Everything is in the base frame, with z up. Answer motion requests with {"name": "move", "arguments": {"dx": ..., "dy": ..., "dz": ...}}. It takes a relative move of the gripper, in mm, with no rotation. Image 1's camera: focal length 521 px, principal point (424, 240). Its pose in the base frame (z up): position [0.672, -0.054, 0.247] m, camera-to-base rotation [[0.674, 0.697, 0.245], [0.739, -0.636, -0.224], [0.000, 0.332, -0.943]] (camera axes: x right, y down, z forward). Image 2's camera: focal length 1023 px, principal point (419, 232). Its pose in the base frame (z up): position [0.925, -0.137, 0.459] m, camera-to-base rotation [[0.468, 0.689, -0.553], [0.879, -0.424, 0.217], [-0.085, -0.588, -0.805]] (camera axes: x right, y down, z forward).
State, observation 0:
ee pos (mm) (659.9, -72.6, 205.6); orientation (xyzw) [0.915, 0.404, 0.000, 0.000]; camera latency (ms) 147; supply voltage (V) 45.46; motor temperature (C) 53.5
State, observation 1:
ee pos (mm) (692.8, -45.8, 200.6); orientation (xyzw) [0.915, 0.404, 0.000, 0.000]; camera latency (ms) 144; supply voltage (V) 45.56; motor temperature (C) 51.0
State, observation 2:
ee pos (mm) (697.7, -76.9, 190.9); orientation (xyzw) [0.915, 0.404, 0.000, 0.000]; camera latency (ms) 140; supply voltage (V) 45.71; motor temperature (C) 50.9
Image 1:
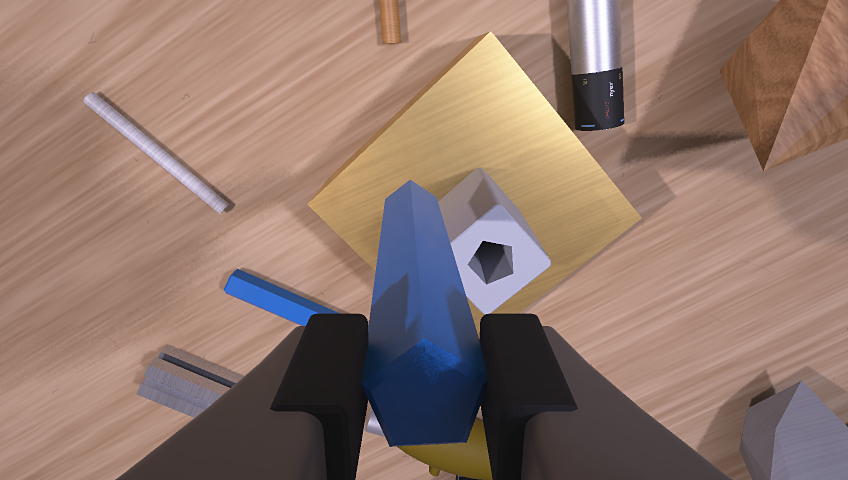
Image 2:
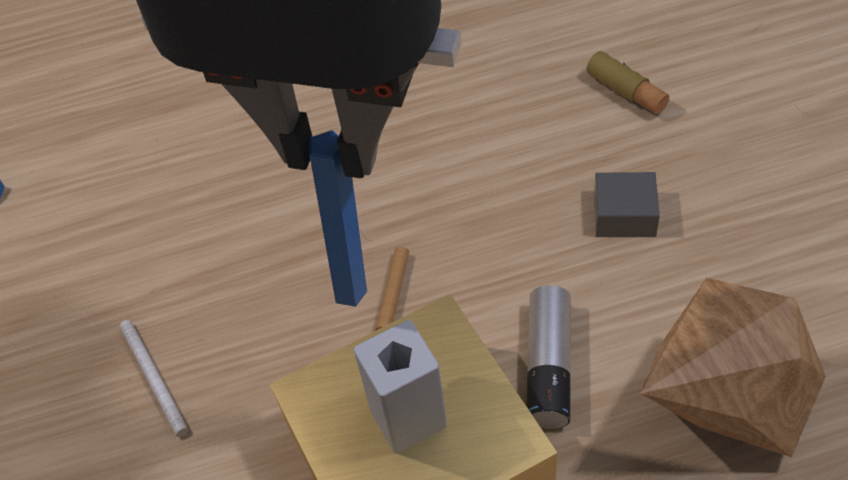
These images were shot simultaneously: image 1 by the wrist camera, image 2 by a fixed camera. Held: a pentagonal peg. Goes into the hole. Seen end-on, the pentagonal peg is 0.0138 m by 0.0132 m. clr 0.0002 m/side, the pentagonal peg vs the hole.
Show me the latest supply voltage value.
45.71 V
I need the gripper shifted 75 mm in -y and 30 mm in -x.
{"name": "move", "arguments": {"dx": -30.0, "dy": -75.0, "dz": 0.0}}
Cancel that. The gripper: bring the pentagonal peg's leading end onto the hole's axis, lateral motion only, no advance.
{"name": "move", "arguments": {"dx": 30.9, "dy": 4.3, "dz": 0.0}}
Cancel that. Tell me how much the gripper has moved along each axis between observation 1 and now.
(4.9, -31.1, -9.7)
